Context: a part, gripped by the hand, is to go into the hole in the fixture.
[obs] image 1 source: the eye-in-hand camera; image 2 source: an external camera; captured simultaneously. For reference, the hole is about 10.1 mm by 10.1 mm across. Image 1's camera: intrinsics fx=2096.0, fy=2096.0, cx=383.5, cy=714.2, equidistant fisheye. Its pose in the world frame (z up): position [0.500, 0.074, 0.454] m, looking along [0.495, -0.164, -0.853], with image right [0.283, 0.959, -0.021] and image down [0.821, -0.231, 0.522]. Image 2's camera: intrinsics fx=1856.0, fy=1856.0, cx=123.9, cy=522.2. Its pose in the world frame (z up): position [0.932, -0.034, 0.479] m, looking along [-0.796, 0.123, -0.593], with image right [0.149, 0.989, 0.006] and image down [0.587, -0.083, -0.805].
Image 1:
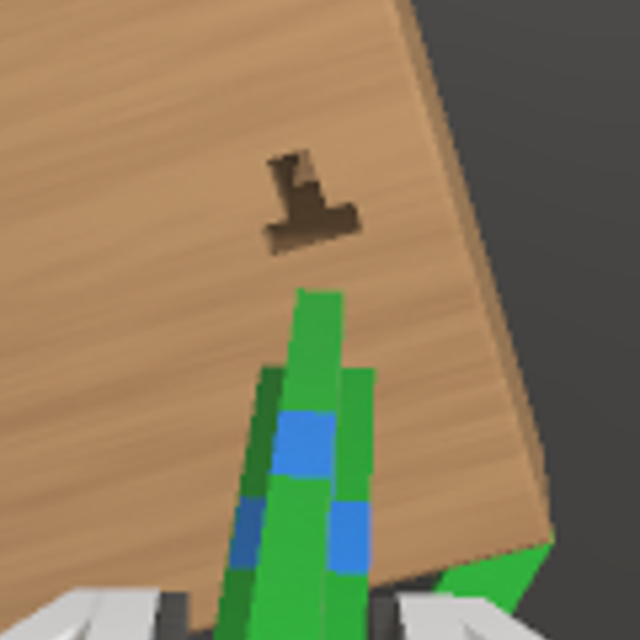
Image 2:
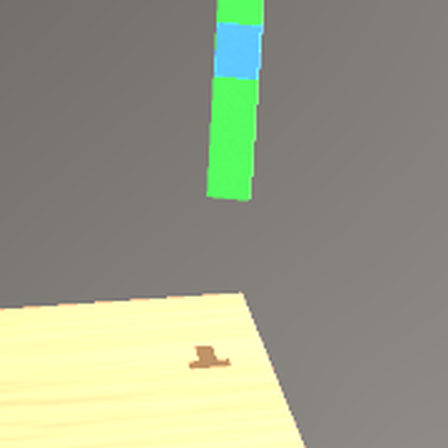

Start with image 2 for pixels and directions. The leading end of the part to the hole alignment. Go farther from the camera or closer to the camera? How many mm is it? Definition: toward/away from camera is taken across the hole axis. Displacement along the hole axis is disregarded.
closer, 0.7 mm
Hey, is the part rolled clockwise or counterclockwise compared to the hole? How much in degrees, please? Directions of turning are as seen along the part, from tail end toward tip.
clockwise, 19 deg
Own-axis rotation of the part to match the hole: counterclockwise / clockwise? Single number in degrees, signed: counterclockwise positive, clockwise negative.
19
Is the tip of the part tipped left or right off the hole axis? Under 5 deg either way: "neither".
neither
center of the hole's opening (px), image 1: [301, 199]
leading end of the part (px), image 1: [318, 344]
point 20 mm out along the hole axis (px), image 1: [289, 262]
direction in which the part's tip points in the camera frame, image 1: [0.01, -0.49, 0.87]
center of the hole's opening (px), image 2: [206, 356]
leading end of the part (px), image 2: [230, 190]
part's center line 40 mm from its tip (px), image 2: [241, 16]
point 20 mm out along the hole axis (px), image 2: [209, 283]
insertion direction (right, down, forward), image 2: [-0.01, 0.81, 0.59]
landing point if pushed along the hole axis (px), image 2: [223, 355]
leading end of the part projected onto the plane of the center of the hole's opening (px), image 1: [339, 190]
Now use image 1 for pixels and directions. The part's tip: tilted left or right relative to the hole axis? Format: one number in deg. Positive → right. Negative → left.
0
